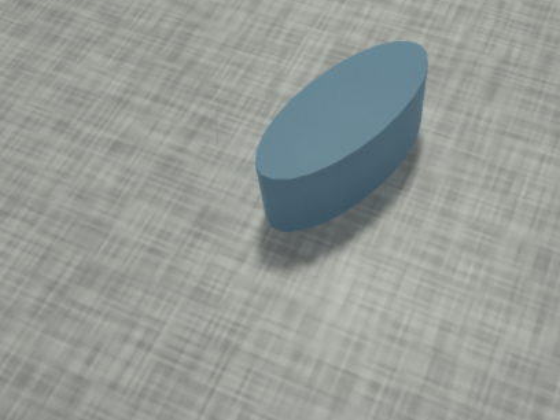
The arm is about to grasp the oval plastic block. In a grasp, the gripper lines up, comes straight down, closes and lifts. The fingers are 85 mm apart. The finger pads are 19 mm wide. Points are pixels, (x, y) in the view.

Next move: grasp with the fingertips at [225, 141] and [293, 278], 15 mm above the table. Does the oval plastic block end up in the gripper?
No
